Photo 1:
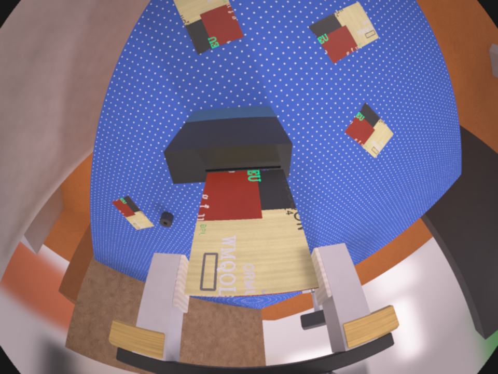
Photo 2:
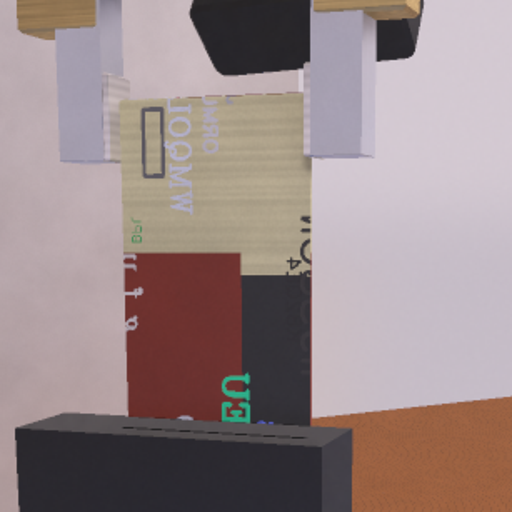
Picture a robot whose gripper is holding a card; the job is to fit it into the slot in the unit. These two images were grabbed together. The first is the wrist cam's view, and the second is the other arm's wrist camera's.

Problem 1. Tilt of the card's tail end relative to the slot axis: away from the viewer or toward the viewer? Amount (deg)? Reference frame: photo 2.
1 degree away
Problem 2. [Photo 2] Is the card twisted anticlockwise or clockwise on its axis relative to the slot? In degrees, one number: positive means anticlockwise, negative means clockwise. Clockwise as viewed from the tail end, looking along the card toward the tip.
0
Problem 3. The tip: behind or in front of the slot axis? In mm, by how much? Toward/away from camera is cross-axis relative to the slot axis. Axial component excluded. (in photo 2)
0.7 mm in front
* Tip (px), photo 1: [245, 171]
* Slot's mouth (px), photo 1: [243, 168]
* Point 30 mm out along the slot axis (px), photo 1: [244, 196]
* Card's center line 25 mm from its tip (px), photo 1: [246, 194]
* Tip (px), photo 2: [217, 421]
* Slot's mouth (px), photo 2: [212, 432]
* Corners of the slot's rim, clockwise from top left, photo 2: [121, 428], [124, 426], [308, 437], [305, 439]
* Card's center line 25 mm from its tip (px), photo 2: [216, 330]
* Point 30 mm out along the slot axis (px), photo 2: [210, 323]
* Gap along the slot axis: 3.3 mm
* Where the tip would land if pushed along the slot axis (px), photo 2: [217, 433]
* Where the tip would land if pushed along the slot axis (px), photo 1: [245, 168]
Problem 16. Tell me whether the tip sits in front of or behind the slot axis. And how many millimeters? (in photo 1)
0.1 mm behind
